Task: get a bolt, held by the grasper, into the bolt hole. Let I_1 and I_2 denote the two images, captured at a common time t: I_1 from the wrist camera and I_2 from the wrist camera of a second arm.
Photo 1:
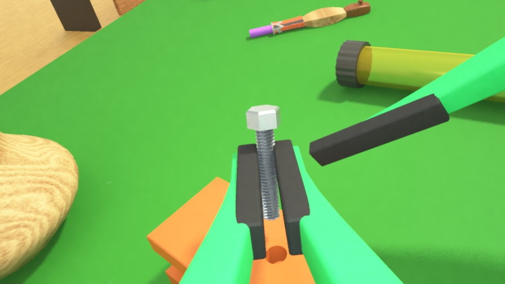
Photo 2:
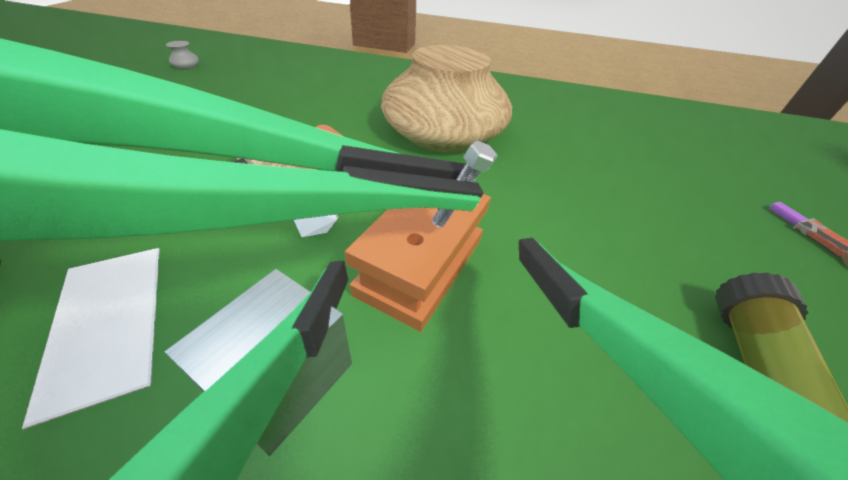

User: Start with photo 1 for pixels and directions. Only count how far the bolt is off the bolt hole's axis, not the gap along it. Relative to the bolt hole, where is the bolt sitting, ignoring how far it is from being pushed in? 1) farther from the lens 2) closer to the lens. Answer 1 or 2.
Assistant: 1
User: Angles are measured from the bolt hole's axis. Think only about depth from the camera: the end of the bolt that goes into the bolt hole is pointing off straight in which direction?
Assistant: Toward the camera
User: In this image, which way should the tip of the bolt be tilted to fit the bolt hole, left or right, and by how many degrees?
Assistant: Right, 9.4 degrees
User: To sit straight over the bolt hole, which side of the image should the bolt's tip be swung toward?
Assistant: Right
